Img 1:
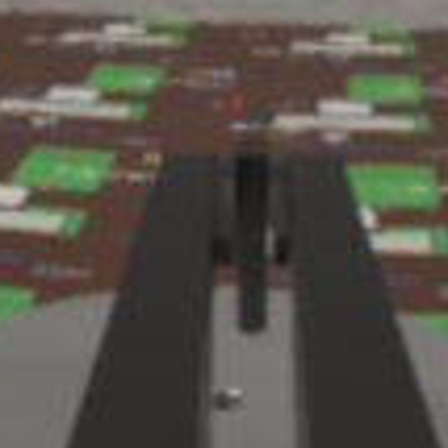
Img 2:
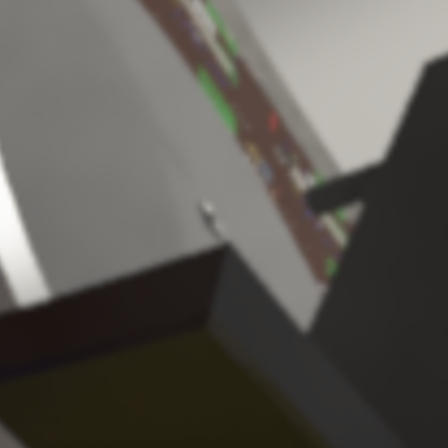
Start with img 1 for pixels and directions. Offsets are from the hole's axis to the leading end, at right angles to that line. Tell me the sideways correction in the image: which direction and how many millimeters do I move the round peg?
Left, 3.9 mm

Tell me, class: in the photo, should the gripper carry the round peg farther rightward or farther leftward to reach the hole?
It should carry it farther leftward.

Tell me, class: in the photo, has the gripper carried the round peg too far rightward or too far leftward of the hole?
It has carried it too far rightward.

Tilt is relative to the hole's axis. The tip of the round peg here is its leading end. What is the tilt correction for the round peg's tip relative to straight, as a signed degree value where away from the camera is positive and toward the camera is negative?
-14.6°

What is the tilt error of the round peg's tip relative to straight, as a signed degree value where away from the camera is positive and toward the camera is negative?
+14.6°
